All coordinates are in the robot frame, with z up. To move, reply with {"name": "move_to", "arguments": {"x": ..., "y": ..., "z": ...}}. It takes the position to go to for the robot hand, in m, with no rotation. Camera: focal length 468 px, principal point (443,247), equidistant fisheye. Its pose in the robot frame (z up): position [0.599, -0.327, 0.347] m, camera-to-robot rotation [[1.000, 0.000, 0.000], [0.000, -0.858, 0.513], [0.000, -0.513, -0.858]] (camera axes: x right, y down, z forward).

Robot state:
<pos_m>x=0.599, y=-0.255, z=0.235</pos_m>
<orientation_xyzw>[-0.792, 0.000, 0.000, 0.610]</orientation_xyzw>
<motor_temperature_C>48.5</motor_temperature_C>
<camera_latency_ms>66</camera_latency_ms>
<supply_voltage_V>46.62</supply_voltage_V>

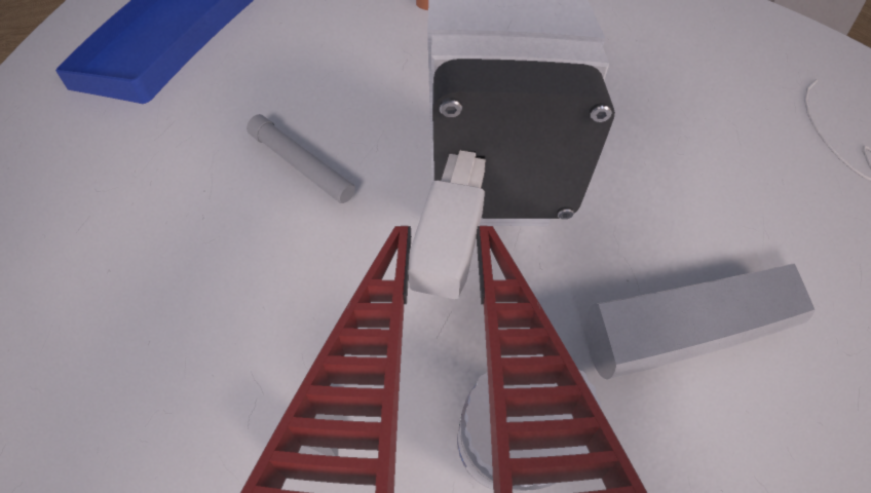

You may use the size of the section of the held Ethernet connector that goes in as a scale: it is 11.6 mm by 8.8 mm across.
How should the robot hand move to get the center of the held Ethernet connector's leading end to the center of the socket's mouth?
{"name": "move_to", "arguments": {"x": 0.599, "y": -0.251, "z": 0.231}}
